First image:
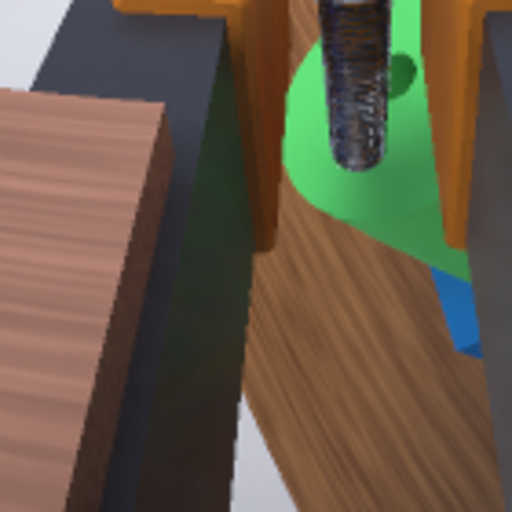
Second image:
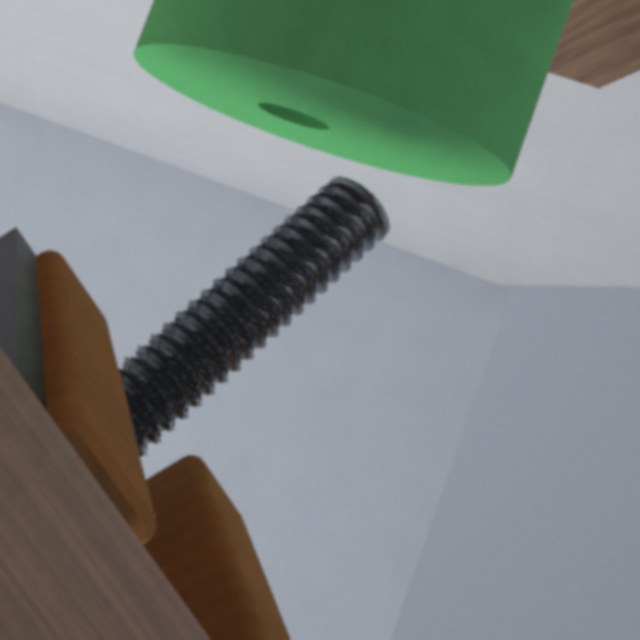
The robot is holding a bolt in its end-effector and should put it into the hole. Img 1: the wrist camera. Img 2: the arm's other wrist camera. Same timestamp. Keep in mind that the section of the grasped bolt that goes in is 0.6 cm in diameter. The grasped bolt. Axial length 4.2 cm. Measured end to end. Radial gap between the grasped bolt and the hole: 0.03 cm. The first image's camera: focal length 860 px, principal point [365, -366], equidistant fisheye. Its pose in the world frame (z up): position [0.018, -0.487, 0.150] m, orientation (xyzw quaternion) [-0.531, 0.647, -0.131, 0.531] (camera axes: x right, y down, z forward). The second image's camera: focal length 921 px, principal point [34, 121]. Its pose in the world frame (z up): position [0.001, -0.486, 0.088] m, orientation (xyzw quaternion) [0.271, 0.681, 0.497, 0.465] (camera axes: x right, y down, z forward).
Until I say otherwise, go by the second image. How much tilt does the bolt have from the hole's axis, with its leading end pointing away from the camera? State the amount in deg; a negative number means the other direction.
22.9

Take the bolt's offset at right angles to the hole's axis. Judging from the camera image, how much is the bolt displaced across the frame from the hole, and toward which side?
7 mm toward the right

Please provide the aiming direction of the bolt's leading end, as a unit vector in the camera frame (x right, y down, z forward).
[0.77, -0.58, 0.27]

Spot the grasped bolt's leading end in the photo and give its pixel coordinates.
[360, 205]

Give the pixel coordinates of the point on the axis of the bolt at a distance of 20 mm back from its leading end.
[170, 374]

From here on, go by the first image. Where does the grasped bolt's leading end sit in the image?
[358, 149]

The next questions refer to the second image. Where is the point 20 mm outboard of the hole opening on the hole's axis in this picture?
[216, 325]

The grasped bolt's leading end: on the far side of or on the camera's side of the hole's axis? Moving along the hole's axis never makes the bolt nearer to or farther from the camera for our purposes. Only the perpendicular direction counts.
Camera's side

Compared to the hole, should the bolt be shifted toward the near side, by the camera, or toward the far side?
Toward the far side, 11 mm.

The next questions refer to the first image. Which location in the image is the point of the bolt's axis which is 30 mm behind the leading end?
[354, 0]

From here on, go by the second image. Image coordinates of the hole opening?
[293, 116]

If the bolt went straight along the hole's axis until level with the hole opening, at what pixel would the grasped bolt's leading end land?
[389, 123]

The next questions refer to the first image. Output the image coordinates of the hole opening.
[392, 76]

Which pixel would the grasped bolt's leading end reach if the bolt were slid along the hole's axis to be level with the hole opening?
[392, 170]

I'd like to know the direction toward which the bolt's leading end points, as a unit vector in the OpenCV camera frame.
[0.00, 0.85, 0.53]

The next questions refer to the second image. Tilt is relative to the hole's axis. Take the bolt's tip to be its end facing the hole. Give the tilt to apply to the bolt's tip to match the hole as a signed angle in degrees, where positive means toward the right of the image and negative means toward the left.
-24.9°

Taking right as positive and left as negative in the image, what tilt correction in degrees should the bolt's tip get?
-24.9°

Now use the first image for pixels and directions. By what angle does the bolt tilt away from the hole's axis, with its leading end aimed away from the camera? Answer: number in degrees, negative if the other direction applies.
26.7

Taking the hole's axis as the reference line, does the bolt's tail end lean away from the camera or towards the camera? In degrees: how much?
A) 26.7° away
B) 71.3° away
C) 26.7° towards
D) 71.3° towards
C
